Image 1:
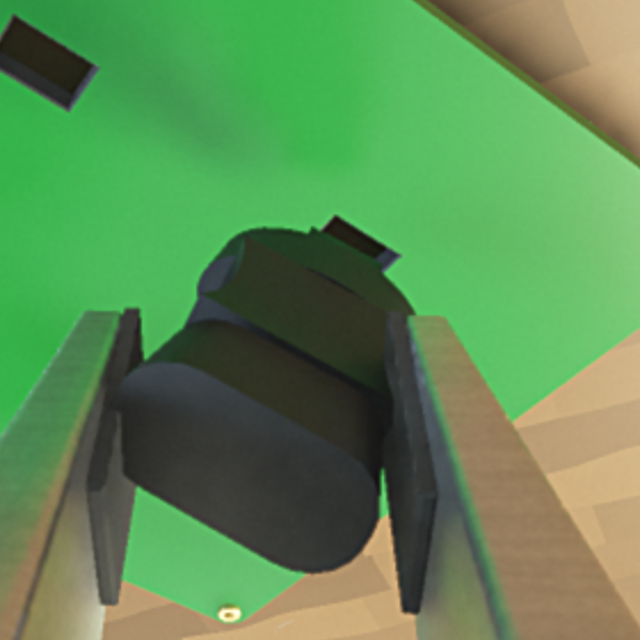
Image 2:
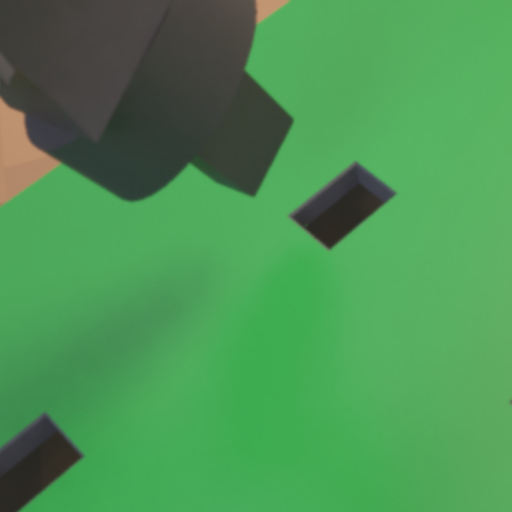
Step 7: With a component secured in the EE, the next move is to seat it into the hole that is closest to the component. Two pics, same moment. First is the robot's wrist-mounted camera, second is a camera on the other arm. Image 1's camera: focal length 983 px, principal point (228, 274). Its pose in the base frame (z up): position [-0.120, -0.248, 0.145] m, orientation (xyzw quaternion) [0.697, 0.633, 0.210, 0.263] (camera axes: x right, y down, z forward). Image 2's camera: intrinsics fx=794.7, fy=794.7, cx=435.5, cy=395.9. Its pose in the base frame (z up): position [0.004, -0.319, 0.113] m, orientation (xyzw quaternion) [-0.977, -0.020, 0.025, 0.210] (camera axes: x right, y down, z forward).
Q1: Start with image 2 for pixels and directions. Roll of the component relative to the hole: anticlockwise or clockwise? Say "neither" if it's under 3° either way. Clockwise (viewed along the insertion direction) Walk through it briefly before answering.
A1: Across its tip, its midline runs from (237, 190) to (276, 116)
Matched to the hole, that would run from (231, 186) to (282, 119)
So it's rolled about 13° anticlockwise
=> Anticlockwise
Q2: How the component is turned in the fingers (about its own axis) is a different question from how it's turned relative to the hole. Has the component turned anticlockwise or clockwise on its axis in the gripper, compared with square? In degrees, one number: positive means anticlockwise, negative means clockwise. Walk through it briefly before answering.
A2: Across its tip, its midline runs from (237, 190) to (276, 116)
Square in the fingers, that would run from (252, 191) to (261, 115)
So it's rolled about 25° clockwise
=> -25
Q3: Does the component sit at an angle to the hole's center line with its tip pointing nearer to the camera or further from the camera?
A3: Further
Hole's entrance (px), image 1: (351, 253)
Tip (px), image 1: (337, 263)
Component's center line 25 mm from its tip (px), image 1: (307, 326)
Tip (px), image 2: (257, 153)
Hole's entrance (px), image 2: (342, 204)
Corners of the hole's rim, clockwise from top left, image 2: (290, 215), (355, 163), (394, 193), (329, 248)
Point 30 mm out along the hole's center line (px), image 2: (305, 43)
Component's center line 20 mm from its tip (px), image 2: (152, 64)
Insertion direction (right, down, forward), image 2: [0.04, 0.41, 0.91]
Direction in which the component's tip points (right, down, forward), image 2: [0.39, 0.23, 0.89]
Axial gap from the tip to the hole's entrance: 14.1 mm
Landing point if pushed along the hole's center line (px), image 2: (279, 217)
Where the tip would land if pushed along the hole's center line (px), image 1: (333, 208)
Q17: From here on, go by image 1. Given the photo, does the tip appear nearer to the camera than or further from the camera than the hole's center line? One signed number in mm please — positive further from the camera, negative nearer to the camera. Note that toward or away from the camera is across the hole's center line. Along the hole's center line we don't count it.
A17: -9.4
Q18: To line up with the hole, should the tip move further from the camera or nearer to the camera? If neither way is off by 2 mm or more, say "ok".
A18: Further
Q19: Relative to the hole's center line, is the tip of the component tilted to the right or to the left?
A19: Right
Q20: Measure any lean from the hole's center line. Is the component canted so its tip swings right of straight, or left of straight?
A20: Right
